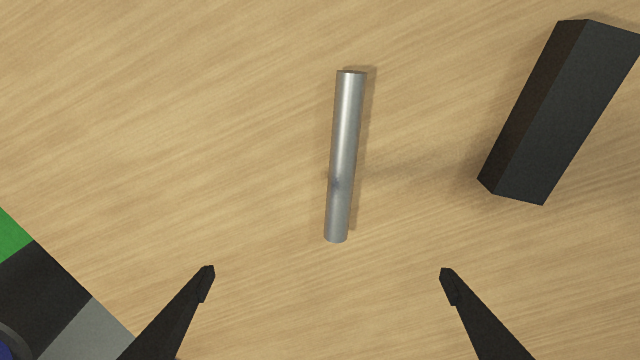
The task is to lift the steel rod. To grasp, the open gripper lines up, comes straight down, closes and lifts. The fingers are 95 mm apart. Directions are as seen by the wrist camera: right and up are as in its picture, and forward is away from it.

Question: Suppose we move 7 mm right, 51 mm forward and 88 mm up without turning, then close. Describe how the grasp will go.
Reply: It's held firmly, and lifts cleanly.
